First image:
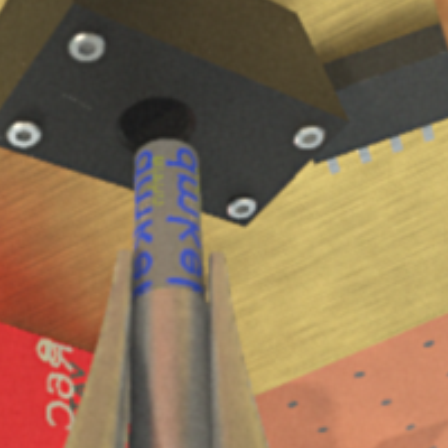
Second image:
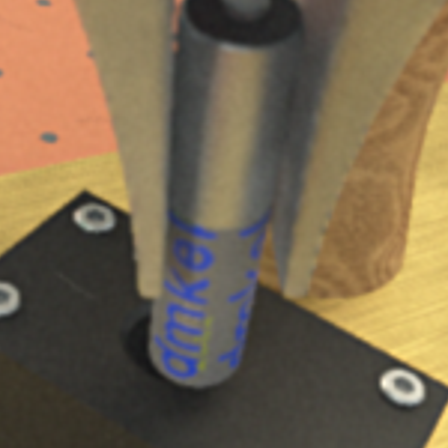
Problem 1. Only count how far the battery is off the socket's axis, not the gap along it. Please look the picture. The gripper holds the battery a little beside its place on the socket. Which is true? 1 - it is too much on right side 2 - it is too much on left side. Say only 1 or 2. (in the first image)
1
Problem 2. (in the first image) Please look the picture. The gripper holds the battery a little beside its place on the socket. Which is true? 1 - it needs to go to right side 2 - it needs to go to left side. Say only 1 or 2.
2
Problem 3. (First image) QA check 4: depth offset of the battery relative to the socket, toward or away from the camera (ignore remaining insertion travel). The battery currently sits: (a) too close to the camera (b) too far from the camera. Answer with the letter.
b
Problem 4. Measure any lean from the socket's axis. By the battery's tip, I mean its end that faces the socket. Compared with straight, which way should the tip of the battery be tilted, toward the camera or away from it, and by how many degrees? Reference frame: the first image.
Away from the camera, 3°
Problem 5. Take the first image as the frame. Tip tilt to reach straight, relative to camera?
3° away from the camera.
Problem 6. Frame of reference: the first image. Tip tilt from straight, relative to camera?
3° toward the camera.
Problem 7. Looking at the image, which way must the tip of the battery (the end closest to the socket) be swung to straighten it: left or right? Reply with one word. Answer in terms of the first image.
left
